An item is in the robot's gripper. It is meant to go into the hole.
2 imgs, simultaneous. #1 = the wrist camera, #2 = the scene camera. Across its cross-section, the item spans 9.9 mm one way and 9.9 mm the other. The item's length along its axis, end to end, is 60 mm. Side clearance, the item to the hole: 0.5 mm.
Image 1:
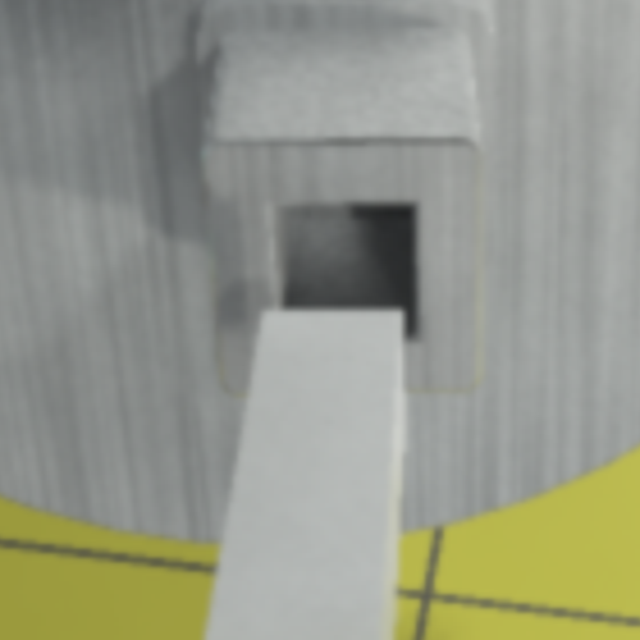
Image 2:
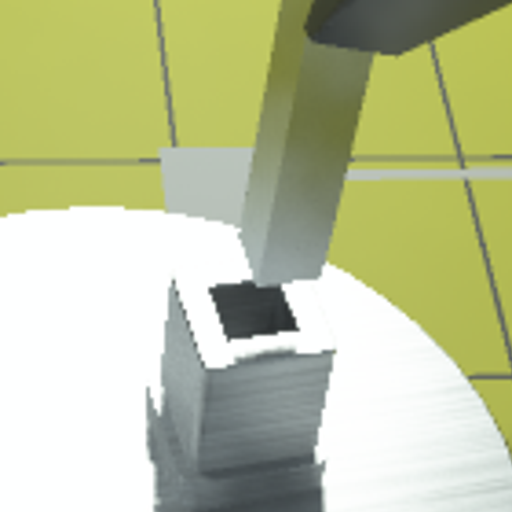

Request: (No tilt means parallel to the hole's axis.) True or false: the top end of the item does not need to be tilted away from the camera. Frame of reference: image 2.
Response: False

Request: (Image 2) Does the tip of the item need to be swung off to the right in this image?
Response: Yes.

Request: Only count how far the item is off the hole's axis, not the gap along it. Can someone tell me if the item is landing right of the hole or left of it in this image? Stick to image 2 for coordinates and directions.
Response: It's landing right of it.
